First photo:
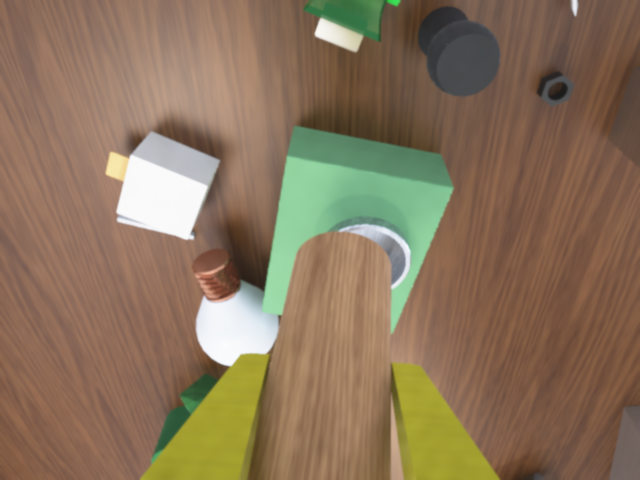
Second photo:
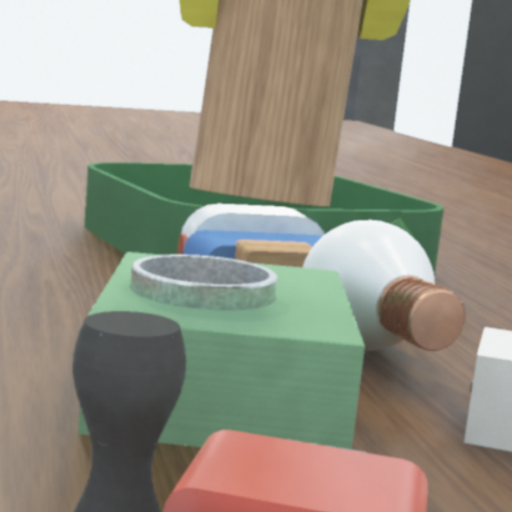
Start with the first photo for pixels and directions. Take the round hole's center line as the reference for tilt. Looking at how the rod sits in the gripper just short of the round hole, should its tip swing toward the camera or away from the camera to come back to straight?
Its tip should swing 5° away from the camera.
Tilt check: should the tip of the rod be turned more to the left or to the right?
left
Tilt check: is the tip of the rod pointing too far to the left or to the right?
right
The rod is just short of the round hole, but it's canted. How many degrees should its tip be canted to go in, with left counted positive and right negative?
+4°
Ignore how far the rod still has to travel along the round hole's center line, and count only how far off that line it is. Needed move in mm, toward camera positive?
-15.3 mm
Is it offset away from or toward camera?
Toward
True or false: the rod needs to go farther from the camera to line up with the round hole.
True
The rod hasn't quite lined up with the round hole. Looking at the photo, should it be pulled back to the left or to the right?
It should be pulled back to the right.
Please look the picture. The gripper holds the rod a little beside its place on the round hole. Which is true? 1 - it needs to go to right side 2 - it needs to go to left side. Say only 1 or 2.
1
